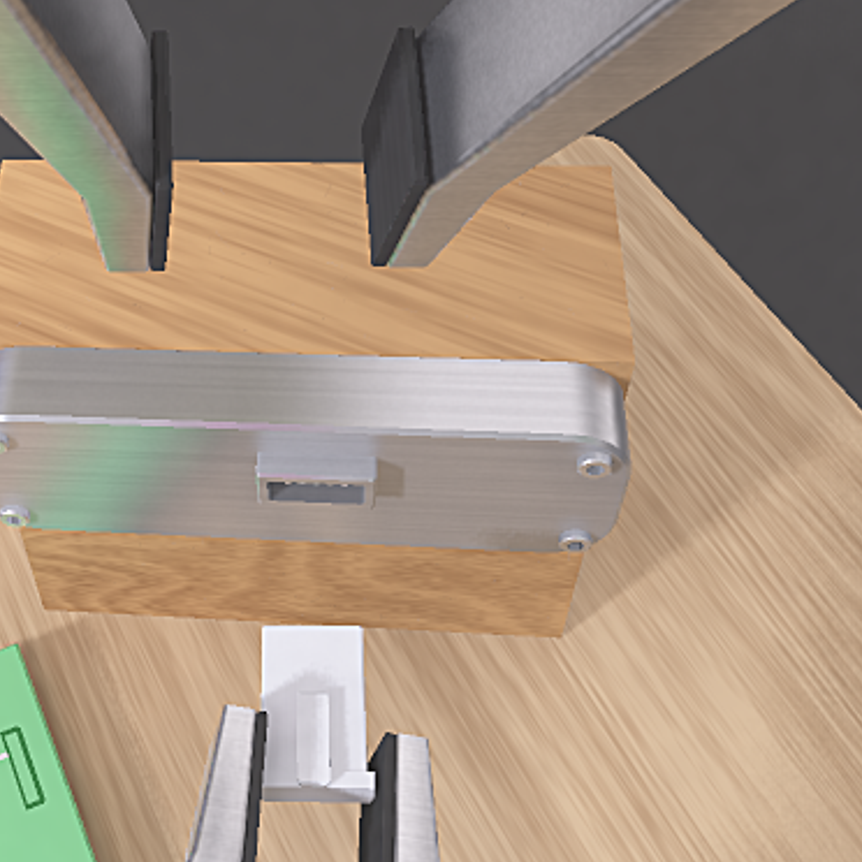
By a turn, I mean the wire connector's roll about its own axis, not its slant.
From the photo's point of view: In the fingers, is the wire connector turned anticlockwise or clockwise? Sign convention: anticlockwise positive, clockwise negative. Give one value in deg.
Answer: 12
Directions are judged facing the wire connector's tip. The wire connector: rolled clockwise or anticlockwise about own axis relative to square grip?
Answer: Clockwise
